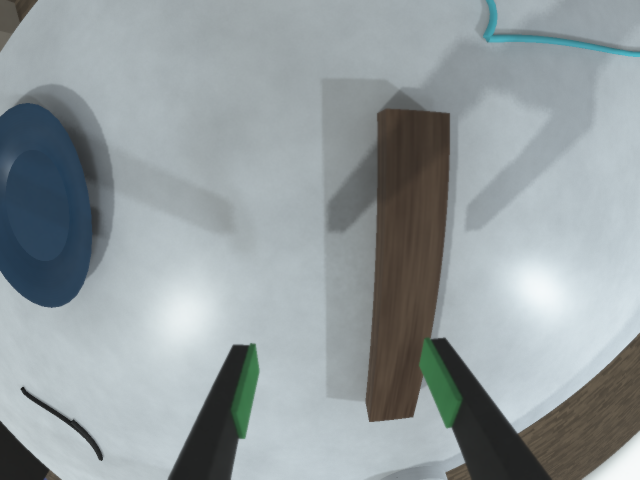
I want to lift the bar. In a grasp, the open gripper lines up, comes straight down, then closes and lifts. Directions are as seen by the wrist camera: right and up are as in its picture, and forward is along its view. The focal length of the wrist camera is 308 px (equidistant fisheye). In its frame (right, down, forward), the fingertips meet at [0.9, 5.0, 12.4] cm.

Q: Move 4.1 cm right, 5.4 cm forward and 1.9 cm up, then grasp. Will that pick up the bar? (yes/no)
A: yes

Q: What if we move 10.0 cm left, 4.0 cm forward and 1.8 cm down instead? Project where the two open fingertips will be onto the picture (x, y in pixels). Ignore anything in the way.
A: [124, 345] and [224, 355]

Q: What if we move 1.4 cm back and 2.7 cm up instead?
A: [247, 304] and [437, 299]

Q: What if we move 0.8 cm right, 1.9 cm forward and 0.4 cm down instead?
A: [282, 352] and [424, 345]

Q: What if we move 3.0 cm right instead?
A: [328, 358] and [480, 345]

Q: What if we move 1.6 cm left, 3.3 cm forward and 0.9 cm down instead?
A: [242, 348] and [373, 347]

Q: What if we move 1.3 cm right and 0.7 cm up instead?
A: [288, 342] and [450, 334]

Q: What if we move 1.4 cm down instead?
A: [259, 385] and [418, 379]

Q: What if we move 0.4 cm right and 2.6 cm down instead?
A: [270, 409] and [424, 401]
